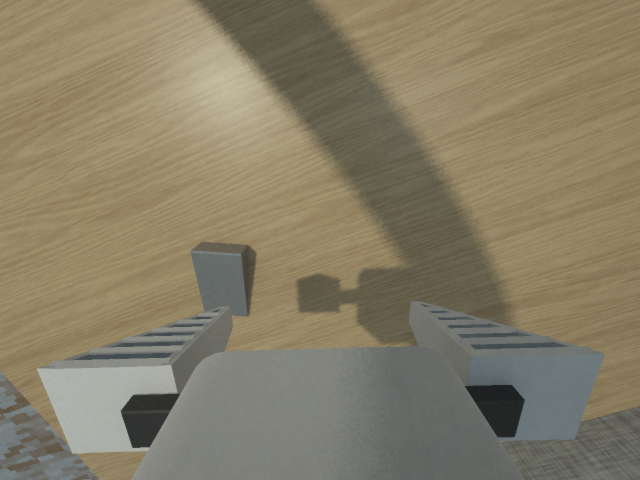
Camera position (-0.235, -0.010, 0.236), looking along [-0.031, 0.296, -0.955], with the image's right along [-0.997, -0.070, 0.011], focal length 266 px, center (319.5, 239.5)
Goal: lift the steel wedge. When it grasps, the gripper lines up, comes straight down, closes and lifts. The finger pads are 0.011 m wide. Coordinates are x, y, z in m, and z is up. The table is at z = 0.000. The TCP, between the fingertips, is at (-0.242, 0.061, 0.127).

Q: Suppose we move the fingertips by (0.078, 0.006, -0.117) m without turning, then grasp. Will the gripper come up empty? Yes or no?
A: Yes

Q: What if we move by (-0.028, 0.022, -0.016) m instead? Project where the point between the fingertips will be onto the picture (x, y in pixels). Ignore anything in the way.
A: (367, 335)

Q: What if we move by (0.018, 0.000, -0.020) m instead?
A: (287, 291)

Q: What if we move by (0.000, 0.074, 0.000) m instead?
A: (311, 429)

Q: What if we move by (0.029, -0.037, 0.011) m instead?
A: (254, 243)
